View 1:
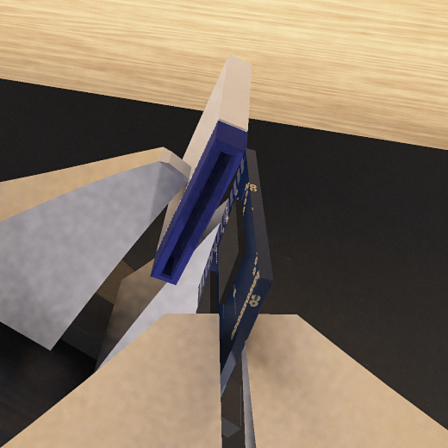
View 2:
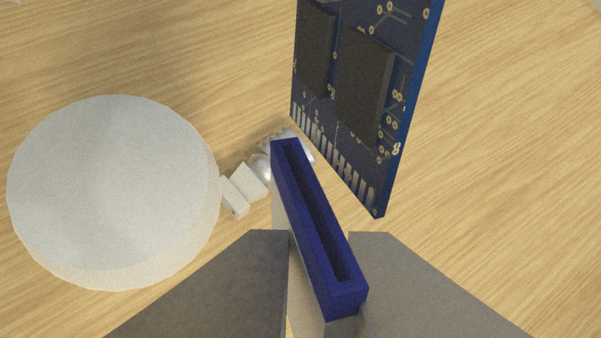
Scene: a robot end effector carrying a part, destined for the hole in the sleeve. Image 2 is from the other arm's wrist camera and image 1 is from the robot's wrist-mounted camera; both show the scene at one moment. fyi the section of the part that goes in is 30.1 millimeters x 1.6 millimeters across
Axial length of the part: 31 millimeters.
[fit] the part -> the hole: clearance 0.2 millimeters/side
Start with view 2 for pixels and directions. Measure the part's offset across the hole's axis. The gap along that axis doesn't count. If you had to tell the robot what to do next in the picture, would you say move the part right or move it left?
I'd say move it left.
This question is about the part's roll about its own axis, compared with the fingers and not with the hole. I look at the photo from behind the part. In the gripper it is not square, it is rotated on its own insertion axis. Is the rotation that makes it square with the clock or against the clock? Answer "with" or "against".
against
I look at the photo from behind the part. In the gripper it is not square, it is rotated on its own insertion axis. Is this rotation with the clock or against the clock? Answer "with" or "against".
with
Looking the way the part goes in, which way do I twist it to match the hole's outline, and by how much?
Clockwise, 7°
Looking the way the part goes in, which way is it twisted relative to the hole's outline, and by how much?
Counterclockwise, 7°
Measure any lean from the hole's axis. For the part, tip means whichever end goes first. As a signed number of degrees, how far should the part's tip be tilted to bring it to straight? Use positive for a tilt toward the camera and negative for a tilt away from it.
-5°
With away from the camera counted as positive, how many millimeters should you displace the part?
-5.9 mm
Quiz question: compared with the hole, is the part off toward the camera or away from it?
Away from it
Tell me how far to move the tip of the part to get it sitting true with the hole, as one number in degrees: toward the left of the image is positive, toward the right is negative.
-2°
